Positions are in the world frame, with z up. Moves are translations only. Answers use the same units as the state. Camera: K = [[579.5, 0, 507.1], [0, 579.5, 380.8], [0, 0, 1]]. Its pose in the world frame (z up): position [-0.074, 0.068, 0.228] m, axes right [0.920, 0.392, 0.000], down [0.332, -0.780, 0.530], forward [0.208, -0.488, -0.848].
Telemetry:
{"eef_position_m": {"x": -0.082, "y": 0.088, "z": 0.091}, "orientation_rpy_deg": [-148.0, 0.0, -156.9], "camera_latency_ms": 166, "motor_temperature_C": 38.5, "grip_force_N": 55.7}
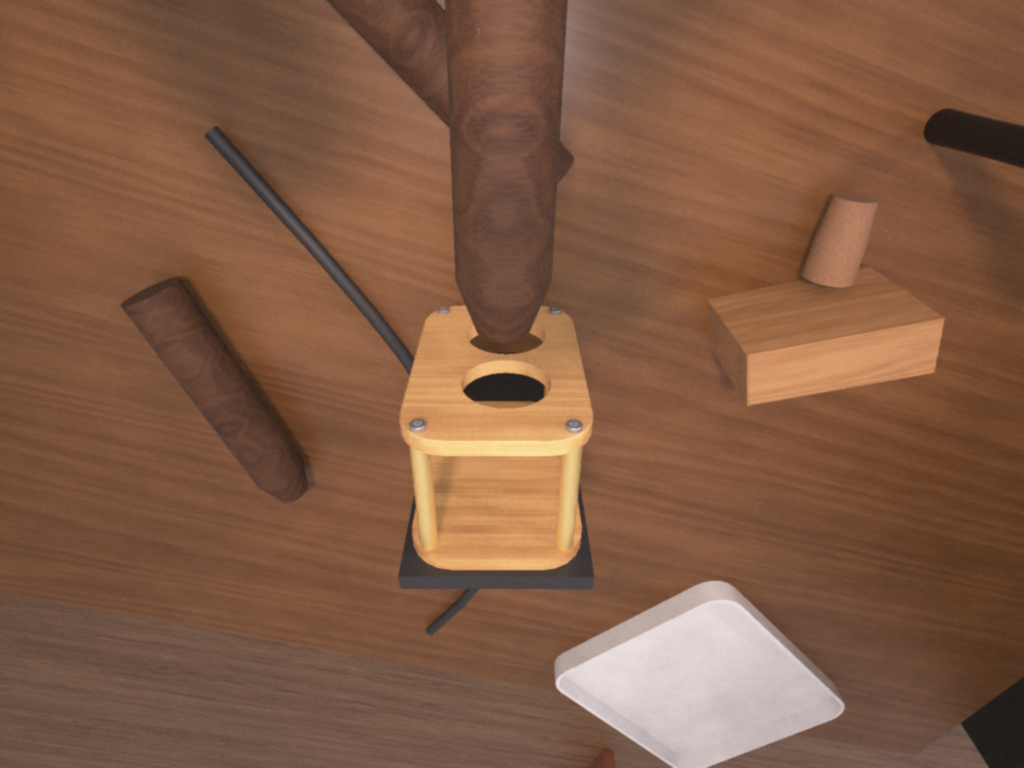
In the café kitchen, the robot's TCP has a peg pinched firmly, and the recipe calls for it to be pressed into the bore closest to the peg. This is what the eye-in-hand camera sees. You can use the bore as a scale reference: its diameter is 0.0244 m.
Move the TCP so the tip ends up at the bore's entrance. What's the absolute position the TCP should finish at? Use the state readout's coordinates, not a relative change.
{"x": -0.076, "y": 0.076, "z": 0.096}
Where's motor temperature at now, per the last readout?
38.5 C
